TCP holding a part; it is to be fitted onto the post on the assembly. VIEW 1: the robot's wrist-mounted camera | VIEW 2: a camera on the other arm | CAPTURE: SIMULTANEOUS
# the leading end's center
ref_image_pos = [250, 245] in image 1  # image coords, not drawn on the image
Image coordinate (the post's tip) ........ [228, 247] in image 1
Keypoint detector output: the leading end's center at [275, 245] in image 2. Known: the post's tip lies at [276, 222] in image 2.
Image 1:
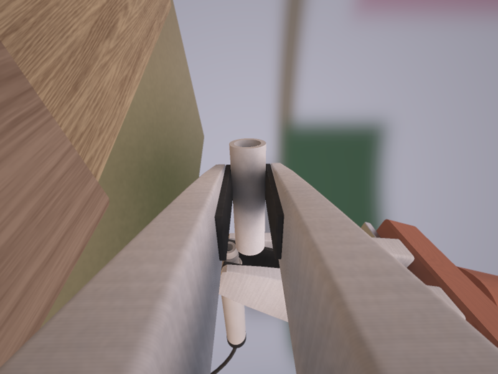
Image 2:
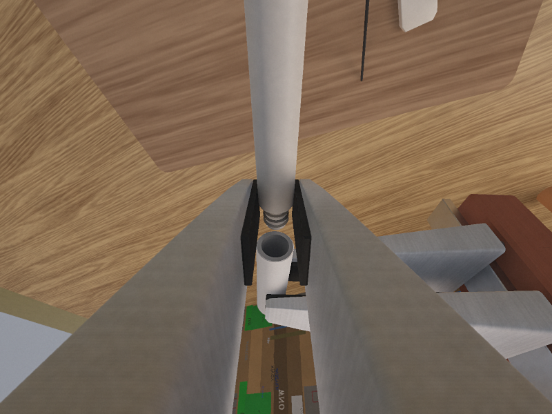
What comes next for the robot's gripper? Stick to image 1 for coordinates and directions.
Swing the part's tail end 3 degrees toward the camera, pivoting on its leading end. Shift the part 11.4 mm left. Then slide it straight on.
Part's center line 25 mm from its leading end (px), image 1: [249, 204]
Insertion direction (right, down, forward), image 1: [0.02, 0.86, 0.50]
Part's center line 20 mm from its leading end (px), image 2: [273, 271]
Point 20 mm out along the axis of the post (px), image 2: [276, 249]
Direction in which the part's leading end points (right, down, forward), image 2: [0.05, -0.70, -0.71]
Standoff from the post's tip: 0.8 mm
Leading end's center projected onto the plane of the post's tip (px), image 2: [275, 244]
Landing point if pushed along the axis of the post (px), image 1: [250, 246]
